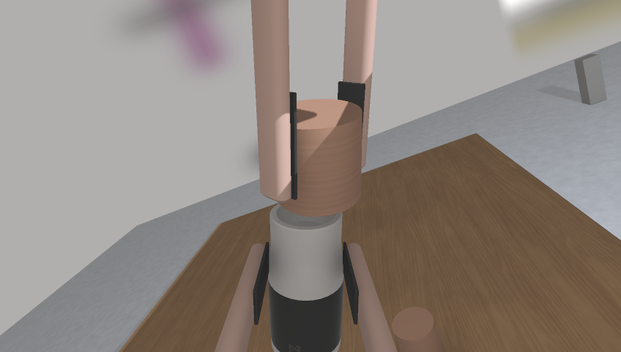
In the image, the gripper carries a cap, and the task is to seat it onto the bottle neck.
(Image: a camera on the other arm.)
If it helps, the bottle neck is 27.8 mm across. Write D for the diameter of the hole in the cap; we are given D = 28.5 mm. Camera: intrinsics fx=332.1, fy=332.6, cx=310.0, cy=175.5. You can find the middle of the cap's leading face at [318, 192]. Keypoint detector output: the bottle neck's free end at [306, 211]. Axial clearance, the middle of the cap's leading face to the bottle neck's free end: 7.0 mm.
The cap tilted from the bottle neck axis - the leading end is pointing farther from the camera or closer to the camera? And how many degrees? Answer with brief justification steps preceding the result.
If it were straight, the cap would be seen about 66° from end-on
It's seen about 59° from end-on
Its back end leans 66 - 59 = 7° closer to the camera, so its leading end points farther from the camera
Answer: farther, 7°
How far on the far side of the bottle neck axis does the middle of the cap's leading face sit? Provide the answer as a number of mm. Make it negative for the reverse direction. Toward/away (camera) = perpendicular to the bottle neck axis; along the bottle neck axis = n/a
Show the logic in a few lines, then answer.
Leading end at [318, 192], bottle neck at [306, 211]
Gap along the axis ≈ 7.0 mm
Pushed straight on, it lands at [318, 209]
Its miss has a component of 2.9 px farther from the camera
Scale that way ≈ 1.18 px/mm
Offset = 2.9 / 1.18 = 2.5 mm
Answer: +2.5
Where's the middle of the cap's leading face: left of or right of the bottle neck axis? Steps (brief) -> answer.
Leading end at [318, 192], bottle neck at [306, 211]
Gap along the axis ≈ 7.0 mm
Pushed straight on, it lands at [318, 209]
Its miss has a component of 12.2 px right
Scale that way ≈ 2.59 px/mm
Offset = 12.2 / 2.59 = 4.7 mm
Answer: right
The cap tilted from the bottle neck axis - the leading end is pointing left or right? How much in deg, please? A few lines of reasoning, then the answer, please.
Leading end at [318, 192]
30 mm back along its center line: [314, 117]
If it were straight, that would be at [319, 114]
The difference has a component of 5.6 px left
At about 2.9 px/mm, that's 5.6 / 2.9 = 1.9 mm
Its back end leans asin(1.9 / 30) = 4° that way, so its leading end points right
Answer: right, 4°
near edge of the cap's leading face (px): [319, 217]
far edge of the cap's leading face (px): [317, 172]
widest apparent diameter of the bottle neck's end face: 70 px
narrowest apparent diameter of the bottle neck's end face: 32 px
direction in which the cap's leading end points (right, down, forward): [0.06, 0.88, 0.48]
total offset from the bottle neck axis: 5.3 mm
